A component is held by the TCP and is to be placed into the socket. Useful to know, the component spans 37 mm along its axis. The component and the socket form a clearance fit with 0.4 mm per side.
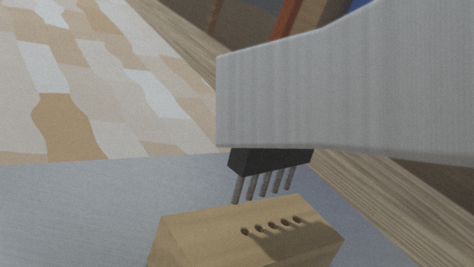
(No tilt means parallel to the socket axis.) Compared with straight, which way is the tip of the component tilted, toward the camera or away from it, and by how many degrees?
Toward the camera, 2°

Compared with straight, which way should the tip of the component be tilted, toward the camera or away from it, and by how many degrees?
Away from the camera, 2°

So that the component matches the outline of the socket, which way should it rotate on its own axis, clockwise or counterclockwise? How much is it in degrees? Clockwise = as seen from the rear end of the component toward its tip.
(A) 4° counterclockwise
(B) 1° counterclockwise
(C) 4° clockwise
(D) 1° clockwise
C

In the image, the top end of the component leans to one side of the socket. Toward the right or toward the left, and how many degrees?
Toward the left, 7°

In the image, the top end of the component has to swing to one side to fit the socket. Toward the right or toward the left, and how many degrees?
Toward the right, 7°

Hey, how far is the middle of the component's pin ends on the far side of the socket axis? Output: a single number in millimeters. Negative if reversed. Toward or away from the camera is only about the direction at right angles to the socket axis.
0.5
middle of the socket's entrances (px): x=273, y=225
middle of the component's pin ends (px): x=261, y=195
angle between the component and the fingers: 64°
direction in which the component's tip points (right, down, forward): [-0.23, 0.90, 0.38]

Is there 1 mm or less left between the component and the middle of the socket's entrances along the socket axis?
no
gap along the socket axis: 6.9 mm
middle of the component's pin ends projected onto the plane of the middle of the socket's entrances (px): x=253, y=213
